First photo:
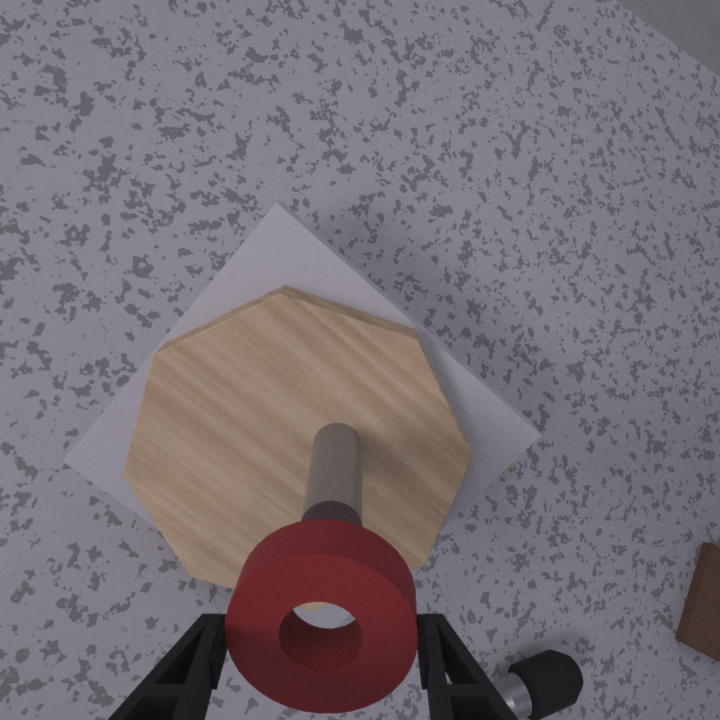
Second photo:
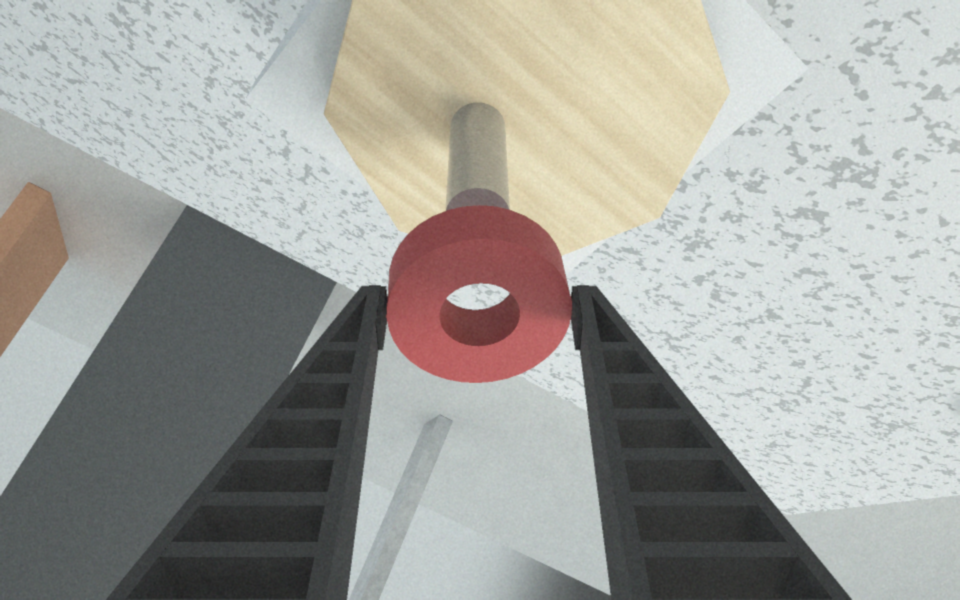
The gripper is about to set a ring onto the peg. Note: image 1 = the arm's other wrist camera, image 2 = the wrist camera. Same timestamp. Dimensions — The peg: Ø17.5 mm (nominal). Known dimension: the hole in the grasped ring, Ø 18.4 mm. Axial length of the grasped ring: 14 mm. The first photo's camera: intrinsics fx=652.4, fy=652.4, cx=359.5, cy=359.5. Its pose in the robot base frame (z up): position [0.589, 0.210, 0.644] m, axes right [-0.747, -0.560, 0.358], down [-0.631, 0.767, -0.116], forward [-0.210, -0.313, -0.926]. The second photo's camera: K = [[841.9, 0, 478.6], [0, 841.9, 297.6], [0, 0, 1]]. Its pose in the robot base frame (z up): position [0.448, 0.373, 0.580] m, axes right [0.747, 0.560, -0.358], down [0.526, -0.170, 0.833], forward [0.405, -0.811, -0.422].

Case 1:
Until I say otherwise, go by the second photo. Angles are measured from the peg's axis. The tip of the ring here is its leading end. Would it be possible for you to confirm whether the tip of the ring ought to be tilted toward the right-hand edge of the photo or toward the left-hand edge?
It ought to be tilted toward the right-hand edge.
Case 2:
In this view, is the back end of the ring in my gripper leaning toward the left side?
No
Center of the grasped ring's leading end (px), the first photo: (327, 596)
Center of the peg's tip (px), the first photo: (331, 528)
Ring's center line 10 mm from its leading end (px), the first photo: (322, 625)
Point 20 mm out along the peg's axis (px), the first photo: (327, 573)
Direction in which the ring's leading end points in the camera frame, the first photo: [0.05, -0.31, 0.95]
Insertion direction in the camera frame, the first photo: [0.00, -0.32, 0.95]
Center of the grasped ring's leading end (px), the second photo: (476, 279)
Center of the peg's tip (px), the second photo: (477, 216)
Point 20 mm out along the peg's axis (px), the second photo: (477, 259)
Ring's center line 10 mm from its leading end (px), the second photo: (478, 305)
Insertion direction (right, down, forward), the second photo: [0.00, -0.61, 0.79]
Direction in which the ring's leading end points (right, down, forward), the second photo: [-0.05, -0.62, 0.78]
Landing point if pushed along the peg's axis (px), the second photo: (476, 216)
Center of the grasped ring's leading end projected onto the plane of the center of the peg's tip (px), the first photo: (331, 528)
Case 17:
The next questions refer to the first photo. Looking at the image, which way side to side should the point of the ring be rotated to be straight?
Left
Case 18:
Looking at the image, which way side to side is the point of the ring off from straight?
Right
